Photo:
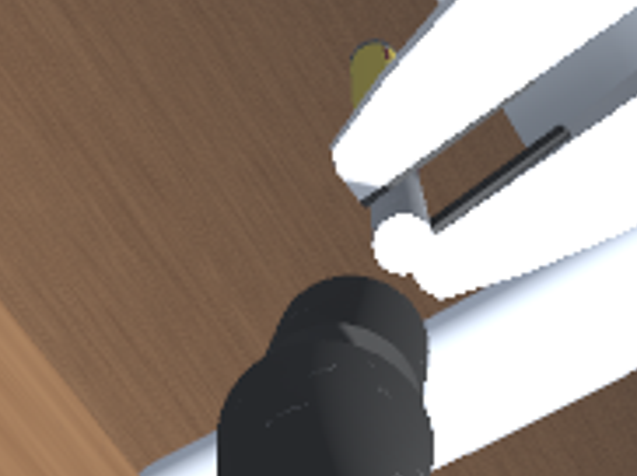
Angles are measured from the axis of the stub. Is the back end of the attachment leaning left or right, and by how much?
Left, 5°
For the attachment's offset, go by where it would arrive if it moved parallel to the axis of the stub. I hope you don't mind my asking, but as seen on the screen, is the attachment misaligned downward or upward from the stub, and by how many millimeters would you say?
Upward, 0.8 mm
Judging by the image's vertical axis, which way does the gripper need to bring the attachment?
Down
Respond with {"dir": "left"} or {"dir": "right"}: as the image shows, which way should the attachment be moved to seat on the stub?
{"dir": "right"}
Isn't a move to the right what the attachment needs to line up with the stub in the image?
Yes
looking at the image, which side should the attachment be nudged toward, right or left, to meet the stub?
right
